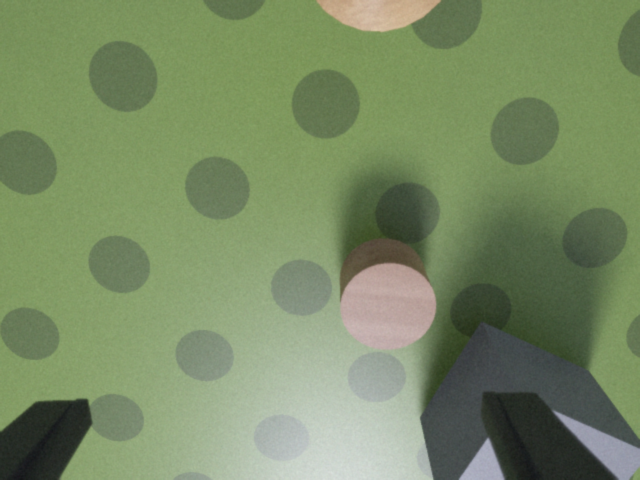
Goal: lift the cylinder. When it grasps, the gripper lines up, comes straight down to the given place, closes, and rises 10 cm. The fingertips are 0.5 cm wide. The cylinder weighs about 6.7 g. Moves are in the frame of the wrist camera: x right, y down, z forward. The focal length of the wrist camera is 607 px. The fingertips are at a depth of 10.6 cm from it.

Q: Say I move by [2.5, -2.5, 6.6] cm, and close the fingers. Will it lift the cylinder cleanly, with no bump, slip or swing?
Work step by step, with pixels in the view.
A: Open fingertips: [265, 255] and [505, 249]
Their height above the table: 1.2 cm
Way in: clear.
The fingers overlap it by 0.8 cm from their tips.
They only catch its edge, so the first finger pushes it aside.
Answer: No.
